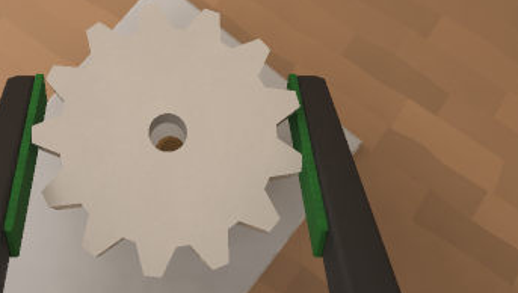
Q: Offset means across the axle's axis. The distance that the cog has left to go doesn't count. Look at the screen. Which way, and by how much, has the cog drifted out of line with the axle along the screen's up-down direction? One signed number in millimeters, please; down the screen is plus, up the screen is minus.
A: -1 mm
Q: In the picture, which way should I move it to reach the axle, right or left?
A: right
